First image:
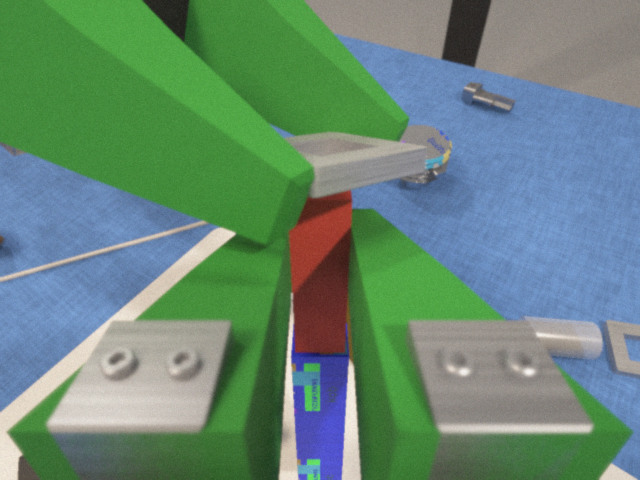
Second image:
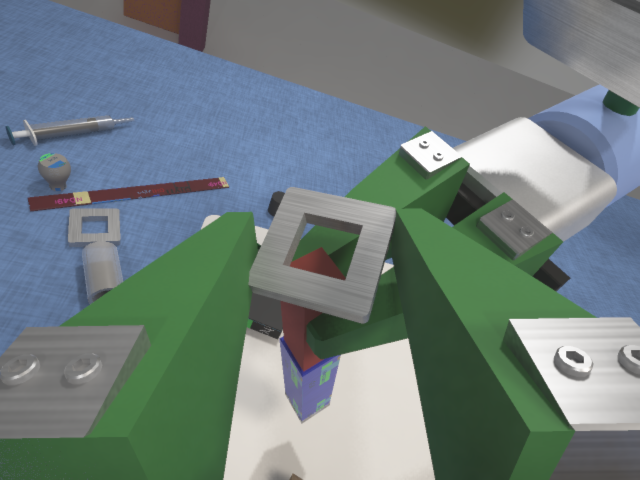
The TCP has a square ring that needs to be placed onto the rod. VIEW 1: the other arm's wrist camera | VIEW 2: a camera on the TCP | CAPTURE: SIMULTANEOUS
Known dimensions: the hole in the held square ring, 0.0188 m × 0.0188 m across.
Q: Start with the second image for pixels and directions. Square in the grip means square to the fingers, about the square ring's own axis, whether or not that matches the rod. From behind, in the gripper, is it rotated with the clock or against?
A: with
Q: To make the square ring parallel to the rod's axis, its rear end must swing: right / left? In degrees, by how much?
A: 8° right
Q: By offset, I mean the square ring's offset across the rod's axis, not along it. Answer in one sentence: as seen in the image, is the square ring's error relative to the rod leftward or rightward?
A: Its error is rightward.
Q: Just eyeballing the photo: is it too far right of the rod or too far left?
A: It's too far right.
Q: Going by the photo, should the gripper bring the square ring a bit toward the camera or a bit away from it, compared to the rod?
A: A bit toward the camera, 4 mm.
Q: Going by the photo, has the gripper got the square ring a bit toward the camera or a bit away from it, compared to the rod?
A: A bit away from the camera, 4 mm.
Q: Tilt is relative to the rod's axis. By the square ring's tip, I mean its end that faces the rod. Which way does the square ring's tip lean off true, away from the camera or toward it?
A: Away
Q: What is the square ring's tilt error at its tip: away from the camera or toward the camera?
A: The tip is off by 6° away from the camera.
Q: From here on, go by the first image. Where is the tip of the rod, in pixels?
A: (319, 185)
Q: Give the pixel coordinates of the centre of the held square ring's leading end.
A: (325, 169)
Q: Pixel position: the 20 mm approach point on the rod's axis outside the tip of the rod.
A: (319, 112)
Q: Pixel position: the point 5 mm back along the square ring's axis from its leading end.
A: (325, 150)
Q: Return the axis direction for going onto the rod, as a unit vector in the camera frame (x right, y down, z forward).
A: [0.00, 0.84, 0.55]
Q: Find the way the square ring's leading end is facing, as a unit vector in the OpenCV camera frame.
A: [0.01, 0.92, 0.39]
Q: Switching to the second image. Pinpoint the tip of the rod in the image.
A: (313, 276)
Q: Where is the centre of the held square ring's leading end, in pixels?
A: (325, 254)
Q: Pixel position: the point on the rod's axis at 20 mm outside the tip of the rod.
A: (315, 238)
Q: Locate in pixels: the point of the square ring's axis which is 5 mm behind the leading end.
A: (323, 246)
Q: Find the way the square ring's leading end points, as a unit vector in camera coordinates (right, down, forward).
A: [0.11, 0.50, 0.86]
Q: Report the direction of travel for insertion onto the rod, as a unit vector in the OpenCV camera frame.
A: [-0.04, 0.59, 0.81]
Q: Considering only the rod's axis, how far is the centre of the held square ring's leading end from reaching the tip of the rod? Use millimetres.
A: 7 mm
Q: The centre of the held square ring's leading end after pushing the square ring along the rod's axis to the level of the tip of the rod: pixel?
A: (324, 266)
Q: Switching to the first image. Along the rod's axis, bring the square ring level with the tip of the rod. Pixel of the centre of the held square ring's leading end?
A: (325, 194)
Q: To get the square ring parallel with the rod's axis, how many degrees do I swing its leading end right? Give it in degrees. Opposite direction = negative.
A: 0
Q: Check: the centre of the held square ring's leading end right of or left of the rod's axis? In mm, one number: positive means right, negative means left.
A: 1
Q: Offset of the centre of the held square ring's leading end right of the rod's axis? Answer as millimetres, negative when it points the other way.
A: 1
